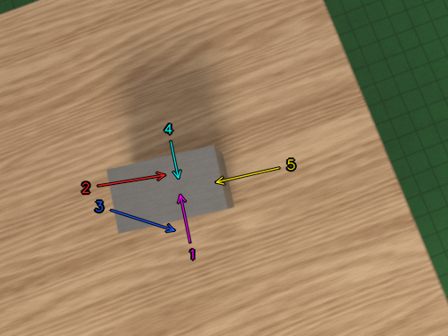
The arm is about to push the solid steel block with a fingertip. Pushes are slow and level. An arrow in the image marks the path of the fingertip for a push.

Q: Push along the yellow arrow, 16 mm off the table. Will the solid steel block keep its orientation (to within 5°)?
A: Yes
